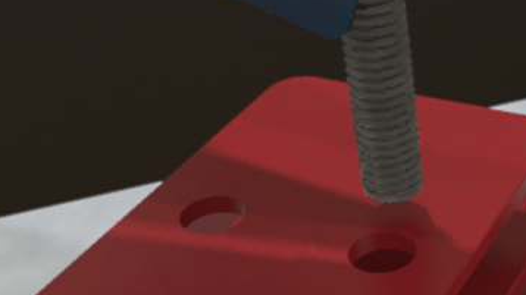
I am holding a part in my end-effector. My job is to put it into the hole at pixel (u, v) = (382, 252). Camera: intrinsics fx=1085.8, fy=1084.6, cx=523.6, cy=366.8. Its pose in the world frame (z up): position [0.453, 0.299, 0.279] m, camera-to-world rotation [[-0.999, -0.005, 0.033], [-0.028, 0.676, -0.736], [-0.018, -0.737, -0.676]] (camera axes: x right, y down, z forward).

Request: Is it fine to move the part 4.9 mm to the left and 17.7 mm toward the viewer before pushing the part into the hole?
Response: Yes. It's already straight, so go ahead.

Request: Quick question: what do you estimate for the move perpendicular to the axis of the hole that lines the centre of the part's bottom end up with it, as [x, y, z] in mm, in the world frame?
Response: [1.4, 18.3, 0.0]

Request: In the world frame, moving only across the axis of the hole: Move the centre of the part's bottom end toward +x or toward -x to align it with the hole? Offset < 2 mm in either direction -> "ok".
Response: ok

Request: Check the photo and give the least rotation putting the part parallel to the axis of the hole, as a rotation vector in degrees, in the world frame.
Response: [0, 0, 0]

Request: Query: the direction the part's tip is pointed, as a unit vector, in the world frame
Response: [0.00, 0.00, -1.00]

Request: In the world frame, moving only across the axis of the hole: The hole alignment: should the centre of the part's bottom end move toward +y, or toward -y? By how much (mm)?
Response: 18.3 mm +y

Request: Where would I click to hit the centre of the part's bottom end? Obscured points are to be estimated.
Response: (393, 187)

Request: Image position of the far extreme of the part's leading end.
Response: (391, 172)

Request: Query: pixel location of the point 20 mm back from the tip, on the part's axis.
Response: (385, 118)

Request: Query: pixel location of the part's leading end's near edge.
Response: (395, 203)

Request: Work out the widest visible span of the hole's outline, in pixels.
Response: 69

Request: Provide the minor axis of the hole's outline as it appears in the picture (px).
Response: 40

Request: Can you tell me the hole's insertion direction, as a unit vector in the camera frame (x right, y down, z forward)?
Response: [0.02, 0.74, 0.68]

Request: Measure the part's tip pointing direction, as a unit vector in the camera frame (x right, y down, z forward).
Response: [0.02, 0.73, 0.68]

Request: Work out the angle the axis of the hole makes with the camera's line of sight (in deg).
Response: 54

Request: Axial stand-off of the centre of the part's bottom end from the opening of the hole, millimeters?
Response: 7.2 mm

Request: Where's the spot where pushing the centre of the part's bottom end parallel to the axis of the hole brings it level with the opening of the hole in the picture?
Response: (396, 210)

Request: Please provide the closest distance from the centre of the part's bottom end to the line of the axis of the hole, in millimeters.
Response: 18.4
